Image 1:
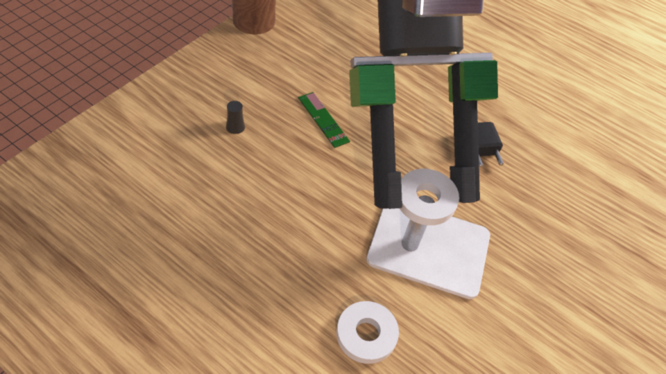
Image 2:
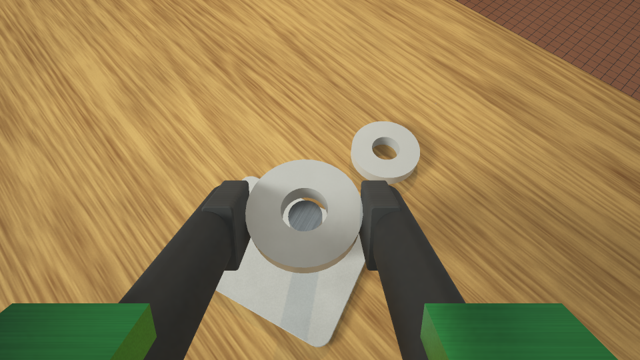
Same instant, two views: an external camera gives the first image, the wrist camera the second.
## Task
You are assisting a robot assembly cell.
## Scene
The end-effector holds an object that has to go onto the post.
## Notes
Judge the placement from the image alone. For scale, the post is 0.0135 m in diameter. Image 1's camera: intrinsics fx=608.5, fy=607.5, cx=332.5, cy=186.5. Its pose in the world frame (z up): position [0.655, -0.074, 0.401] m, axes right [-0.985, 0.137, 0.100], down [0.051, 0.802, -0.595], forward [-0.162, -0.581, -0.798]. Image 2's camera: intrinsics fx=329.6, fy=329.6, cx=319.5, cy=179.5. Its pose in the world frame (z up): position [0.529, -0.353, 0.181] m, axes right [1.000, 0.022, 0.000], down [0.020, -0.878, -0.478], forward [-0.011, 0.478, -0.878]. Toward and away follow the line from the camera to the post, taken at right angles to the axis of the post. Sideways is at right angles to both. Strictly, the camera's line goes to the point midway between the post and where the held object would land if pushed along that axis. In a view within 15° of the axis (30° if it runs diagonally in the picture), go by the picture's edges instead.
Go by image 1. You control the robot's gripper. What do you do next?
It's lined up and straight, so slide it straight on.
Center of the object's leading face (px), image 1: (425, 200)
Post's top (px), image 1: (426, 203)
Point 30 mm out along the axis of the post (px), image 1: (436, 177)
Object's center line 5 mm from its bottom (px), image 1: (427, 195)
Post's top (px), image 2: (305, 215)
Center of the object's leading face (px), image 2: (305, 217)
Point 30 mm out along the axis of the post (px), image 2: (301, 179)
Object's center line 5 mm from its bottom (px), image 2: (304, 212)
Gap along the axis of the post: 2 mm
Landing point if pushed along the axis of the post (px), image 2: (305, 219)
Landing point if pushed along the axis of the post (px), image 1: (425, 201)
